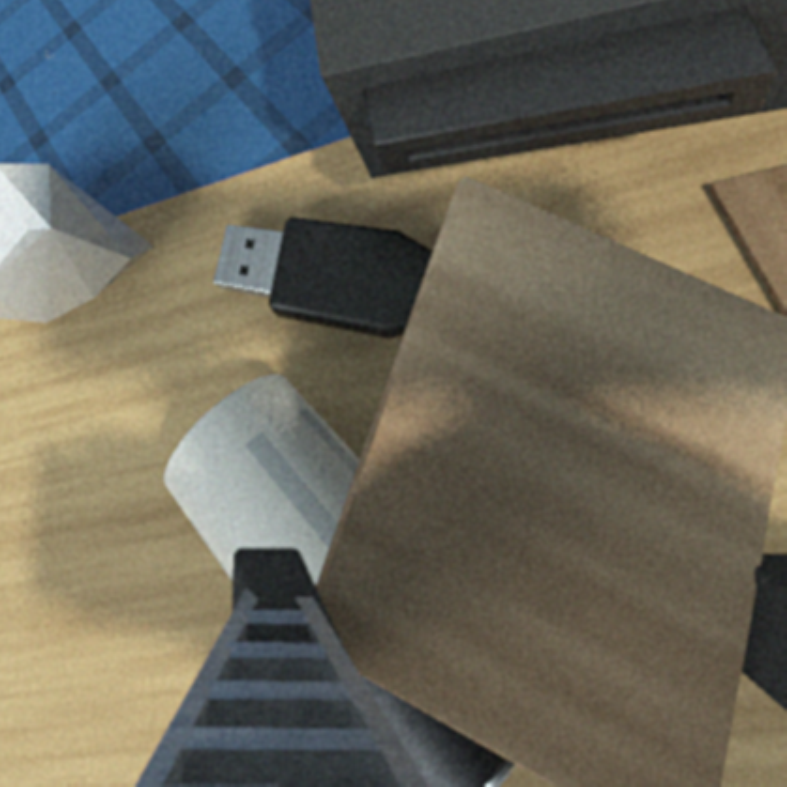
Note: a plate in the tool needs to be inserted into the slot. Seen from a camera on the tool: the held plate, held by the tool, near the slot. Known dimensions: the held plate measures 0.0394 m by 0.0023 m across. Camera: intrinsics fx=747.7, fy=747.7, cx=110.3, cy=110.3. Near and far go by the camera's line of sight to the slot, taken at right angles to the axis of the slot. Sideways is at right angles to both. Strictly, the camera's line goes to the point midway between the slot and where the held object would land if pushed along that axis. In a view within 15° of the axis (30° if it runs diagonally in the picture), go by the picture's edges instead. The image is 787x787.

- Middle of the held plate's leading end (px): (622, 248)
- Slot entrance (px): (556, 129)
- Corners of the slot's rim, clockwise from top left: (407, 151), (730, 94), (727, 103), (410, 159)
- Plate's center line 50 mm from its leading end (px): (502, 697)
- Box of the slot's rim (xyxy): [407, 94, 730, 159]
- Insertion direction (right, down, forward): [0.03, -0.86, 0.51]
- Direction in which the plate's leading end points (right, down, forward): [0.45, -0.84, 0.31]
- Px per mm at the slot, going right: 8.1
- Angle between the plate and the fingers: 72.5 degrees
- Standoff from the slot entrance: 20.2 mm
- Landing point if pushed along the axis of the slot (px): (574, 104)

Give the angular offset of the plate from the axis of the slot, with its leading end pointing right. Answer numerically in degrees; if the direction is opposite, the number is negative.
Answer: +26.2

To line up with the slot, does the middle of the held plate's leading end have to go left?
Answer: Yes

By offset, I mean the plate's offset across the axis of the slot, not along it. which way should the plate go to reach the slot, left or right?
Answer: left

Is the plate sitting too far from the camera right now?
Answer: No

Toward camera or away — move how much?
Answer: 6.4 mm away from the camera.

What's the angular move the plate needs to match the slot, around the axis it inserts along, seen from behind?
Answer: 28.6 degrees counterclockwise

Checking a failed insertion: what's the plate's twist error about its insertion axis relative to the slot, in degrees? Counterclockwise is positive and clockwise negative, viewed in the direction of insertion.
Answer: -28.6°
